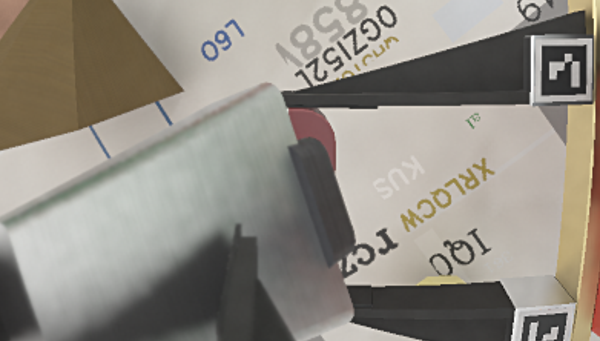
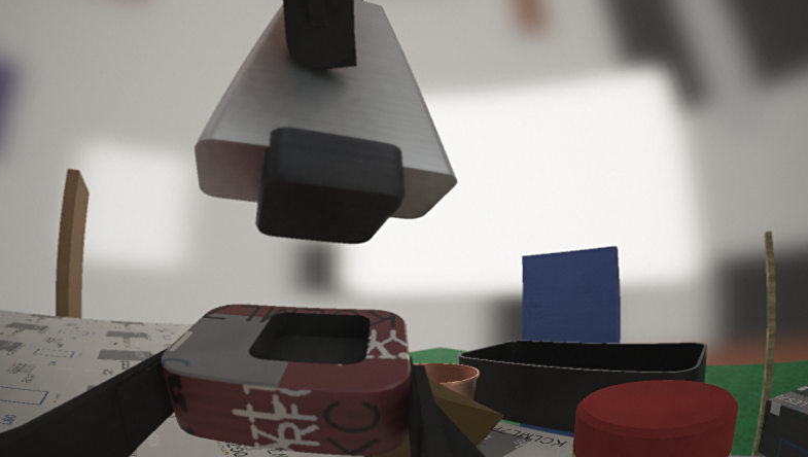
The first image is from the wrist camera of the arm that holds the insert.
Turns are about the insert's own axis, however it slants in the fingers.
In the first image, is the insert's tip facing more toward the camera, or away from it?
away
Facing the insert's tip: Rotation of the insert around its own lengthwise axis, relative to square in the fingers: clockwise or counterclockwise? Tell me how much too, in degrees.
clockwise, 22°
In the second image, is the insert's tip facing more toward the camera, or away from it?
toward
